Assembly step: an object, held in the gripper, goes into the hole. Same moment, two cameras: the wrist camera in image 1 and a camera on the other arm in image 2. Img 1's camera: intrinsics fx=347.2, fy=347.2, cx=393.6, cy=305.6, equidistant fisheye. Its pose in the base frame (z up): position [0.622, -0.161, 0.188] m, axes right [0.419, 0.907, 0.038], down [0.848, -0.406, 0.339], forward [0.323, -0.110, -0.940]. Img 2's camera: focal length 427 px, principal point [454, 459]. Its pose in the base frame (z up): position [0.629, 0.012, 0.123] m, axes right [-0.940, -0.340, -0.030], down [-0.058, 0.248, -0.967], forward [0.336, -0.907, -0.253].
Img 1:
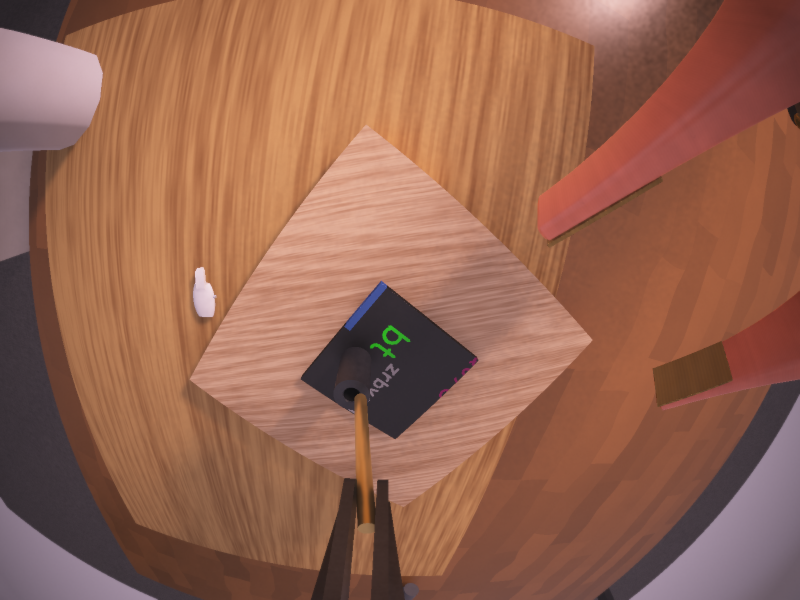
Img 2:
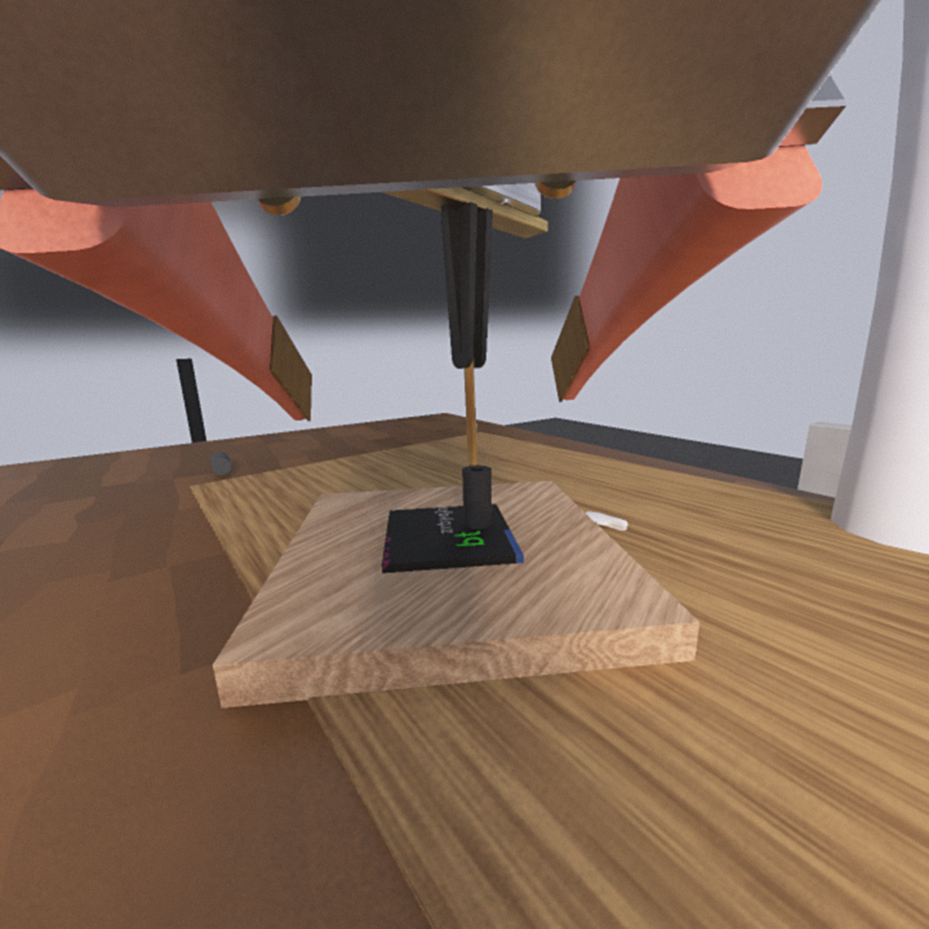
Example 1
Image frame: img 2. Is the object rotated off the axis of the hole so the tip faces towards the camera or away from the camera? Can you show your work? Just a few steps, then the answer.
If it were straight, the object would be seen about 74° from end-on
It's seen about 70° from end-on
Its back end leans 74 - 70 = 4° towards the camera, so its tip points away from the camera
Answer: Away

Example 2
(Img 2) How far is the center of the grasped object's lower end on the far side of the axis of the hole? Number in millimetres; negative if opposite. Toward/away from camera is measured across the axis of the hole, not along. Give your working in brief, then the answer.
Img 2: tip at [473, 466], hole at [476, 469]
Img 1: tip at [360, 396], hole at [351, 395]
Let g be the gap along the axis, d the offset away from img 2's camera, and s the offset to the right in img 2
s ≈ -2.0 mm
In img 2 it looks 1.4 mm out along the axis: 0.96 g + 0.28 d = 1.4
In img 1 it looks 4.0 mm across the axis (right is positive): -0.62 d - 0.78 s = 4.0
Solving: g = 2.6 mm, d = -3.9 mm
Answer: -3.9
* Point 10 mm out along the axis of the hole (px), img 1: [350, 408]
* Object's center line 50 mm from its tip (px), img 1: [364, 476]
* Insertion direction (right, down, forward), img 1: [-0.04, -0.34, 0.94]
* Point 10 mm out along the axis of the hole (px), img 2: [476, 452]
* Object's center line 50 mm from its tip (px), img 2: [469, 377]
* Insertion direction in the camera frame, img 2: [0.03, 0.97, 0.25]
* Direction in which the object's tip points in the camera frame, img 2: [0.06, 0.95, 0.32]
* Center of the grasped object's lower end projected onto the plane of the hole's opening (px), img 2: [473, 471]
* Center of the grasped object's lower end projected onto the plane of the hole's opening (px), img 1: [360, 393]

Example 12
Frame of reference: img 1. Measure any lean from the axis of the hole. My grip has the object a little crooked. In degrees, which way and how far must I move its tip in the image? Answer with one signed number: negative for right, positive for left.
-4°

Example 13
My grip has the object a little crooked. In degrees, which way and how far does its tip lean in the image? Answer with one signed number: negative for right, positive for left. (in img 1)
4°
